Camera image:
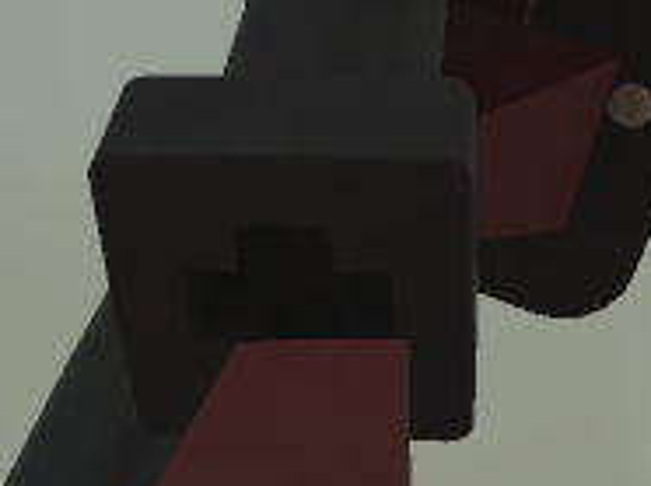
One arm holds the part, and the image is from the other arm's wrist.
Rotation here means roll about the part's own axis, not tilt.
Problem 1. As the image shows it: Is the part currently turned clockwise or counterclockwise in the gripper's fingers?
counterclockwise
